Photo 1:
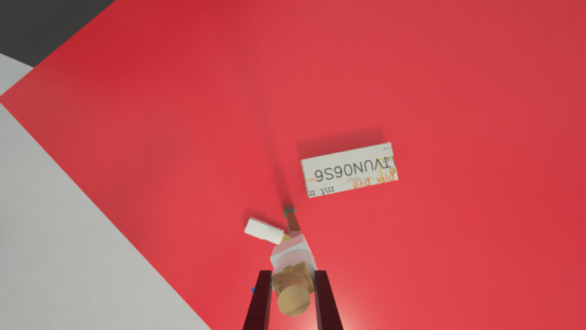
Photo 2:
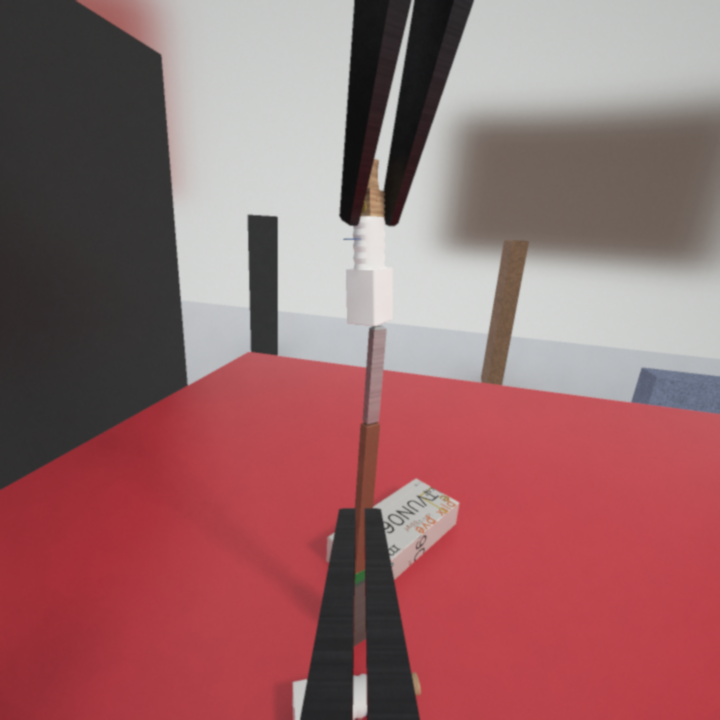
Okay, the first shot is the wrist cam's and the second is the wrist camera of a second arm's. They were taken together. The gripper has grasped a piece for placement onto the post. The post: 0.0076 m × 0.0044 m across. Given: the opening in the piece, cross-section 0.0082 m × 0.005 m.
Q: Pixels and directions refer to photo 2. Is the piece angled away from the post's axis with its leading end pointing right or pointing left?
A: right

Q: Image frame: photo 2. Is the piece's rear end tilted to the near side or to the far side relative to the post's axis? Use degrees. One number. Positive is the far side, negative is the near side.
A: +1.3

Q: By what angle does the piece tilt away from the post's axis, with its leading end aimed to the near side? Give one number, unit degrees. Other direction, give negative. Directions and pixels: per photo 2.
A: +1.3

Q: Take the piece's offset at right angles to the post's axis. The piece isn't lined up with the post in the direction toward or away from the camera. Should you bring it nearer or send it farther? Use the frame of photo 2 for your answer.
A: Farther

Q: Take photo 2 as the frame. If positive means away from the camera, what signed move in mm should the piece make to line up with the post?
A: +1.8 mm

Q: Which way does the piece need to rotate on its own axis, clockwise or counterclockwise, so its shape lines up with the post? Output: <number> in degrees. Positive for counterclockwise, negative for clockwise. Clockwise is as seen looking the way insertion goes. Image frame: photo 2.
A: -24.5

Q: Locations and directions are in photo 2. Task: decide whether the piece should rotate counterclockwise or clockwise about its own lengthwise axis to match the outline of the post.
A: clockwise

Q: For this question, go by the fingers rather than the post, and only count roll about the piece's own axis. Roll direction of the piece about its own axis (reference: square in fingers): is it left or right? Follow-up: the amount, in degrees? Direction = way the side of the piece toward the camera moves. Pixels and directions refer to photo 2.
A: right, 24.5 deg
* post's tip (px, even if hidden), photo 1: x=300, y=253
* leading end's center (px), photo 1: x=293, y=252
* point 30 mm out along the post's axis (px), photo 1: x=305, y=271
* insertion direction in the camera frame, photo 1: [-0.05, 0.03, 1.00]
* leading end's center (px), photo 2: x=370, y=321
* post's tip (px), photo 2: x=378, y=326
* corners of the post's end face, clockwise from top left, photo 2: x=372, y=326, x=381, y=325, x=383, y=326, x=375, y=327
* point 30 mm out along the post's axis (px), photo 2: x=383, y=262
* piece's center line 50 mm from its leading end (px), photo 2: x=368, y=209
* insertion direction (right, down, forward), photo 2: [-0.06, 0.95, 0.31]
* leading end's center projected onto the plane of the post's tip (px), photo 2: x=369, y=326
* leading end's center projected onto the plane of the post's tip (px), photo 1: x=293, y=251

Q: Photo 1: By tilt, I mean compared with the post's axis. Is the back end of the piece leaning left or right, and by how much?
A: Left, 2.0°

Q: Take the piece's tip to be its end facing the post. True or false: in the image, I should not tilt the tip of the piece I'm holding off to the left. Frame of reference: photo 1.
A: False
